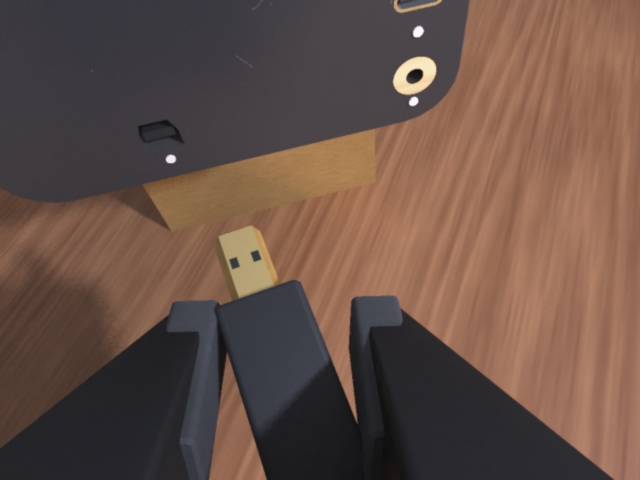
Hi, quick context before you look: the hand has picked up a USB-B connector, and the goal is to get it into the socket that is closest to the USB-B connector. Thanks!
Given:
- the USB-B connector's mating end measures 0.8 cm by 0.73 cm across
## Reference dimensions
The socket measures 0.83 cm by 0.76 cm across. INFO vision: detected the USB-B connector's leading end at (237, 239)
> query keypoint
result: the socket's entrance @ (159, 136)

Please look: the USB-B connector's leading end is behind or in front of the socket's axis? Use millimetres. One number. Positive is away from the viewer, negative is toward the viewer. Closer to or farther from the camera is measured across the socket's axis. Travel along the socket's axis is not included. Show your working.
Tip at (237, 239), socket at (159, 136)
Gap along the axis ≈ 31.2 mm
Pushed straight in, it lands at (218, 116)
Its miss has a component of 16.9 px toward the viewer
Scale that way ≈ 3.8 px/mm
Offset = 16.9 / 3.8 = 4.4 mm
Answer: -4.4
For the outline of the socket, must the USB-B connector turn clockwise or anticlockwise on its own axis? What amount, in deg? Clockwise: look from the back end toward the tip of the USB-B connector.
Anticlockwise, 5 degrees
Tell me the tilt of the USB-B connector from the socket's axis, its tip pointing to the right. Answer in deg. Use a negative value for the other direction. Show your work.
Tip at (237, 239)
30 mm back along its center line: (299, 414)
If it were straight, that would be at (265, 417)
The difference has a component of 36.8 px to the right
At about 7.2 px/mm, that's 36.8 / 7.2 = 5.1 mm
Its back end leans asin(5.1 / 30) = 10° that way, so its tip points to the left
Answer: -10
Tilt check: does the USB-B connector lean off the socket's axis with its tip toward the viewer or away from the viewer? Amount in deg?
Toward, 7 degrees
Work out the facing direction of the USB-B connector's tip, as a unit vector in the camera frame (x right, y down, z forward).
[-0.36, -0.84, 0.41]
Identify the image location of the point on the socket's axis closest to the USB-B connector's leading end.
(166, 262)
